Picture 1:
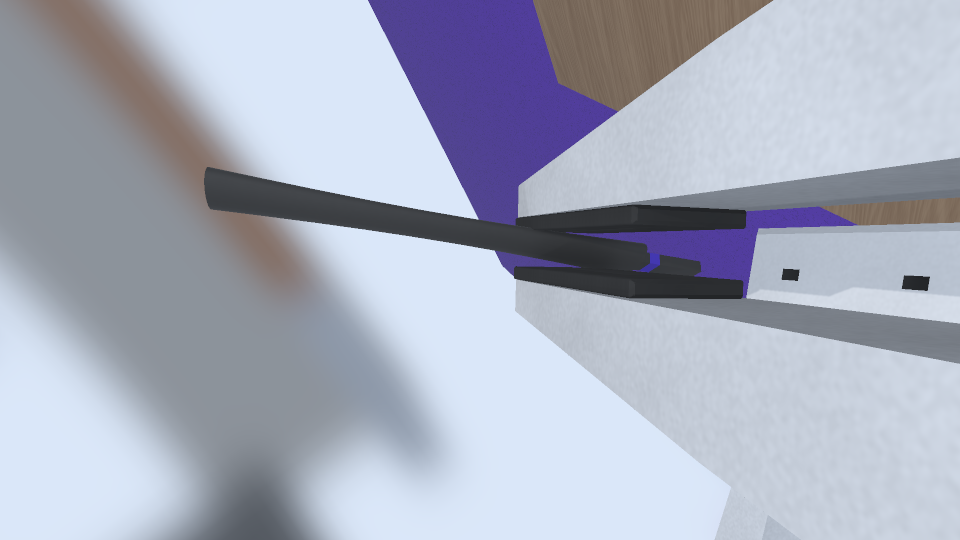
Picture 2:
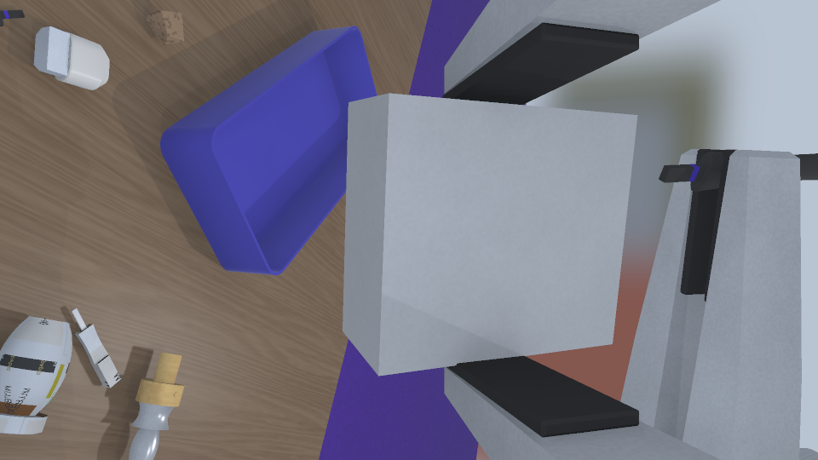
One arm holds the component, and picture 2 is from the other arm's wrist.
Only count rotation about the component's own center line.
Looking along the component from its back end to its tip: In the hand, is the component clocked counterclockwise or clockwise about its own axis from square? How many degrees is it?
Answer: 22° counterclockwise
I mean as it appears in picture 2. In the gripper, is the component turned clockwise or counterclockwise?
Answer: Clockwise
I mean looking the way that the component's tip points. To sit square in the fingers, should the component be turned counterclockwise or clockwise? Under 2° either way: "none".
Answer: Clockwise
